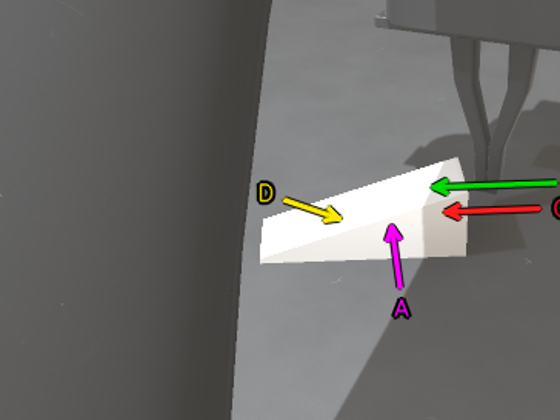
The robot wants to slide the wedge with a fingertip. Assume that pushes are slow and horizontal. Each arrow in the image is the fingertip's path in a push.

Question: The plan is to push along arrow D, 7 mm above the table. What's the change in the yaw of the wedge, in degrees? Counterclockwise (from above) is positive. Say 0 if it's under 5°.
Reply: 16
